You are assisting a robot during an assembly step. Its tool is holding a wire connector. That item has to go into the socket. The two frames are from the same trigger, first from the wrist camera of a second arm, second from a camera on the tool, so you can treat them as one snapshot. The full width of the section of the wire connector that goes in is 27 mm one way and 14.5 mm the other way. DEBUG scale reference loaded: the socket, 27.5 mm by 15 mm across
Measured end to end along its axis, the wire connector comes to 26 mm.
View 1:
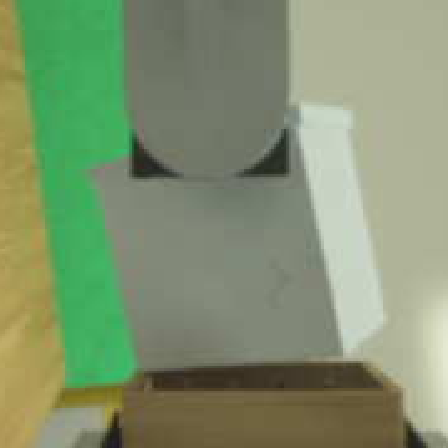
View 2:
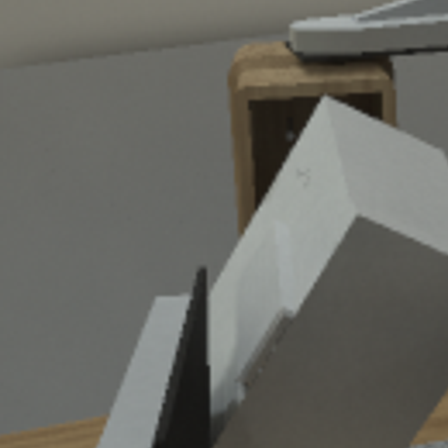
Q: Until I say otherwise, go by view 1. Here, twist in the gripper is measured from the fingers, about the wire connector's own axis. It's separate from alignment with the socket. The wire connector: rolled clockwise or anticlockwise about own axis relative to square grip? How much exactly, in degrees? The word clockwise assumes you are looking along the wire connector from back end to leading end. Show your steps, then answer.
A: Across its leading end, its midline runs from (171, 355) to (367, 338)
Square in the fingers, that would run from (151, 370) to (371, 325)
So it's rolled about 29° clockwise
Answer: 29° clockwise
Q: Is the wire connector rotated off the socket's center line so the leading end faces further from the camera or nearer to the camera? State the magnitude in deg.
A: 3° further
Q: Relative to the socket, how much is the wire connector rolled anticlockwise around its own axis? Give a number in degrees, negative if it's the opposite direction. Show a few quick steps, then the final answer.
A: Across its leading end, its midline runs from (171, 355) to (367, 338)
Matched to the socket, that would run from (151, 371) to (370, 324)
So it's rolled about 31° clockwise
Answer: -31
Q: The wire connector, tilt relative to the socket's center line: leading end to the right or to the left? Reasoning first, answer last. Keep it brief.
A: Leading end at (260, 348)
20 mm back along its center line: (225, 185)
If it were straight, that would be at (260, 181)
The difference has a component of 35.0 px to the left
At about 8.37 px/mm, that's 35.0 / 8.37 = 4.2 mm
Its back end leans asin(4.2 / 20) = 12° that way, so its leading end points to the right
Answer: Right
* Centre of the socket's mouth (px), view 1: (258, 375)
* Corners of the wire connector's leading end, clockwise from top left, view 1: (137, 373), (200, 340), (386, 322), (345, 358)
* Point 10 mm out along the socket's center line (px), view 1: (259, 292)
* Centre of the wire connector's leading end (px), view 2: (323, 222)
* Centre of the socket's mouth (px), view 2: (322, 214)
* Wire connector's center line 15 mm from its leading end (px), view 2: (337, 306)
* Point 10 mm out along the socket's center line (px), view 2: (327, 245)
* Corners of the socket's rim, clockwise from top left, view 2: (248, 99), (381, 91), (393, 325), (264, 333)
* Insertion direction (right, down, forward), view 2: [0.00, -0.12, 0.99]
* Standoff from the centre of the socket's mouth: 3.3 mm
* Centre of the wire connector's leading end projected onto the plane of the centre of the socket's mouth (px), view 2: (321, 212)
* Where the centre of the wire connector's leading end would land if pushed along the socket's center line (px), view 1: (260, 375)
